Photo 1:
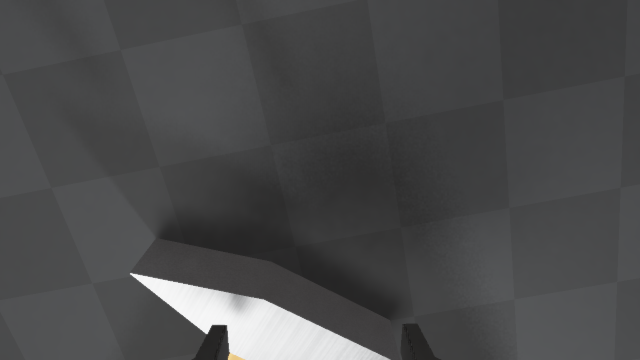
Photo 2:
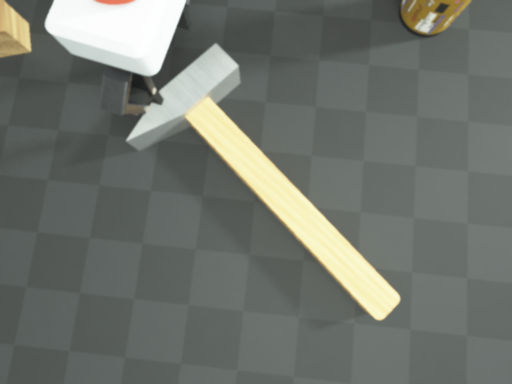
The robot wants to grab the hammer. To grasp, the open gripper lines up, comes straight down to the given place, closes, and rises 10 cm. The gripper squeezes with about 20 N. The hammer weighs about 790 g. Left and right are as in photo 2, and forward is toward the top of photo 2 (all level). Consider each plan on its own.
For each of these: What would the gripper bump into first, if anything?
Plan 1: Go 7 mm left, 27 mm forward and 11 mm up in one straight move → Nothing
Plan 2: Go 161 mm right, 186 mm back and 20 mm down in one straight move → Nothing
